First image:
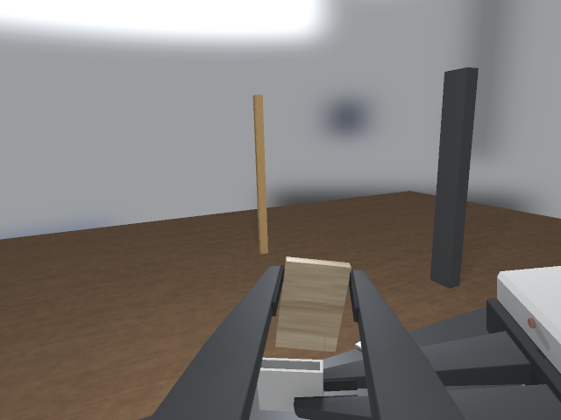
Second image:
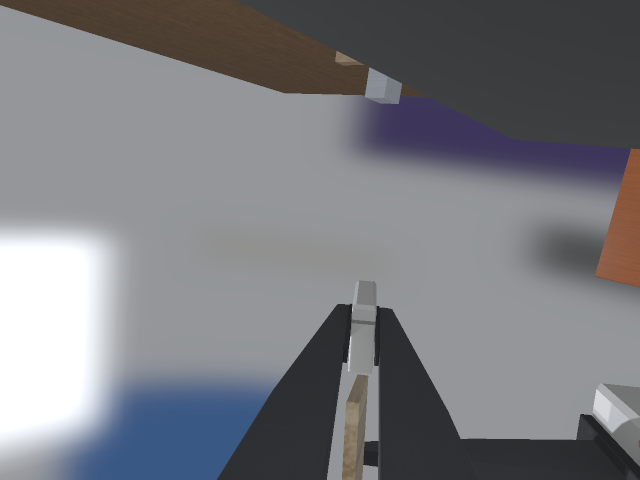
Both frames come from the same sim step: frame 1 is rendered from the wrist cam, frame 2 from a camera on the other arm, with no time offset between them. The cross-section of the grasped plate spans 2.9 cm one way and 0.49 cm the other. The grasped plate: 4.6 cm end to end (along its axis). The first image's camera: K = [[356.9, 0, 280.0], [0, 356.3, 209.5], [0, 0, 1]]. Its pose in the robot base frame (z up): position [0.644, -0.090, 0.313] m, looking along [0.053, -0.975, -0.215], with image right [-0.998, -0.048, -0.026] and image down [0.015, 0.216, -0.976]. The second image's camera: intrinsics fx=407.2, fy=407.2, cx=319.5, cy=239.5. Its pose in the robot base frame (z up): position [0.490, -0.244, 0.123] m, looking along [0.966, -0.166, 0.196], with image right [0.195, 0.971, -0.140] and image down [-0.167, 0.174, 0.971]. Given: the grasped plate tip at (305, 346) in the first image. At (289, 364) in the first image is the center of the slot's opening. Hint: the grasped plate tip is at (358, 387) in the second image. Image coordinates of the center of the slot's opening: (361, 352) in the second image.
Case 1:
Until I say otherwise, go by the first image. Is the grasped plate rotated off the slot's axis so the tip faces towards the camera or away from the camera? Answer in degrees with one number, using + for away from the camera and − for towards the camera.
2
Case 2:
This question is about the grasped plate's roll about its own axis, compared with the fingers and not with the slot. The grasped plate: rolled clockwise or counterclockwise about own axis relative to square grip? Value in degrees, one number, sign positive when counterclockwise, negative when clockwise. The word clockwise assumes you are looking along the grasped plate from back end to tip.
6
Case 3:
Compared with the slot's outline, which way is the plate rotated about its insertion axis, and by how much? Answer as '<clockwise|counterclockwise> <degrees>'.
counterclockwise 6
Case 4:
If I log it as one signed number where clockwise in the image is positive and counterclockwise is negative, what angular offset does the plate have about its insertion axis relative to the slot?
-6°
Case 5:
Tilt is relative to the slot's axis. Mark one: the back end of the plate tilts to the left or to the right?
right
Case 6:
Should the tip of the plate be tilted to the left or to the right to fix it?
The tip should be tilted to the right.
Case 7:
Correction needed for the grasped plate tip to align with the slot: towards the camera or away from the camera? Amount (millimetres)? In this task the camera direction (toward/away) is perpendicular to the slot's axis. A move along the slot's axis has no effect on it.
0 mm
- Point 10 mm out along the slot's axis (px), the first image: (288, 348)
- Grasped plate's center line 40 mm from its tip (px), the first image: (316, 274)
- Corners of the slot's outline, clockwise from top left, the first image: (261, 359), (320, 361), (319, 370), (259, 367)
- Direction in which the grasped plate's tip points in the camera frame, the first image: [-0.11, 0.94, 0.33]
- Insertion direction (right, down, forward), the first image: [0.05, 0.95, 0.30]
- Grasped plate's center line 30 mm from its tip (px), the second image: (354, 459)
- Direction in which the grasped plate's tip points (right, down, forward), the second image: [0.05, -1.00, -0.04]
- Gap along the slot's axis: 11 mm
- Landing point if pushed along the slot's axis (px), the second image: (359, 361)
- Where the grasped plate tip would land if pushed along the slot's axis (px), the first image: (305, 365)
